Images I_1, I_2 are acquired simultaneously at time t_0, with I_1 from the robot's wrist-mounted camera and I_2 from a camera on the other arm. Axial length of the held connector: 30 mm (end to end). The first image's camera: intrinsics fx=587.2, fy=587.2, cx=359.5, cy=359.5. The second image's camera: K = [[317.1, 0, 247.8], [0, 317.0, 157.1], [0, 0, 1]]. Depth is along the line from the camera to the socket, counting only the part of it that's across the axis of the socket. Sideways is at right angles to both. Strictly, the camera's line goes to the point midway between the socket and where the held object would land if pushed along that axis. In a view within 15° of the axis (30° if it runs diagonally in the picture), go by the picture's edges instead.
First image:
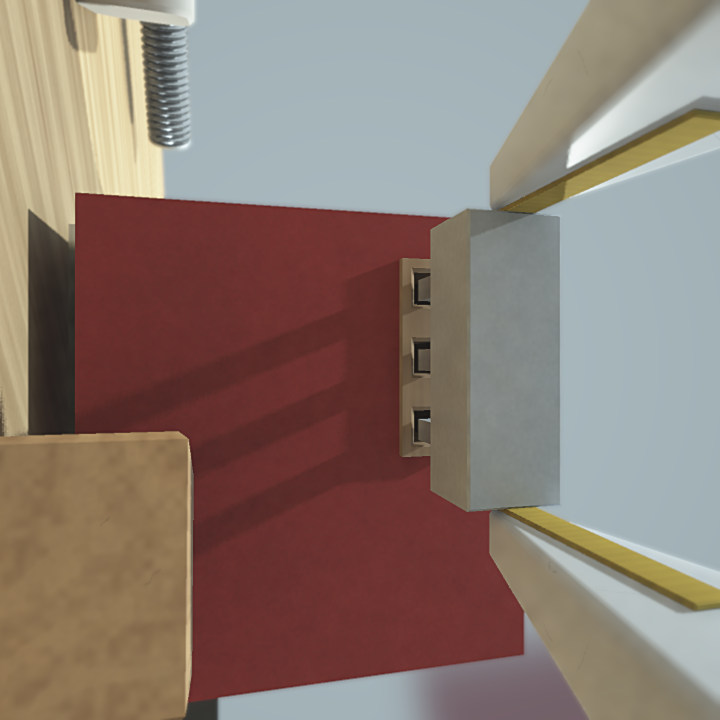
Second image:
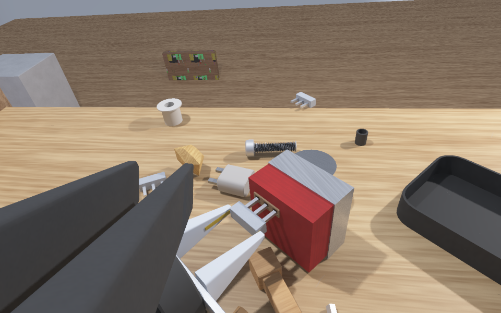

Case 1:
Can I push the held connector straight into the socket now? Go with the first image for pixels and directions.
Yes. It's lined up and straight, so guide it straight in.
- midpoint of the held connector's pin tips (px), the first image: [428, 359]
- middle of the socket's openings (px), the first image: [430, 357]
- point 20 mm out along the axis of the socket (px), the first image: [482, 357]
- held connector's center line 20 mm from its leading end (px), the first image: [480, 359]
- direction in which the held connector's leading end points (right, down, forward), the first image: [-0.25, 0.00, 0.97]
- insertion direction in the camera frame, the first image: [-0.25, 0.00, 0.97]
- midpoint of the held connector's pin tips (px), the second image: [266, 205]
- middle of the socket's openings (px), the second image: [265, 204]
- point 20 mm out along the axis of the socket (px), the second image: [250, 216]
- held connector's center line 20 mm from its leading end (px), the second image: [250, 217]
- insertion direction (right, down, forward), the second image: [0.74, -0.47, 0.47]
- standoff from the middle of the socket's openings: 0.2 mm
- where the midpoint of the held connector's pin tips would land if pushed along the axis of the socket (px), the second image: [266, 205]
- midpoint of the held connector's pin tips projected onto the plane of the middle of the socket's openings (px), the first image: [428, 359]
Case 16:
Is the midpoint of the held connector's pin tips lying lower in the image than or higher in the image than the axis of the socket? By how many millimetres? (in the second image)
0.6 mm lower
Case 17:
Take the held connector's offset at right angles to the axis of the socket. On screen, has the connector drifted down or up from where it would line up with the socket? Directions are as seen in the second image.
Down
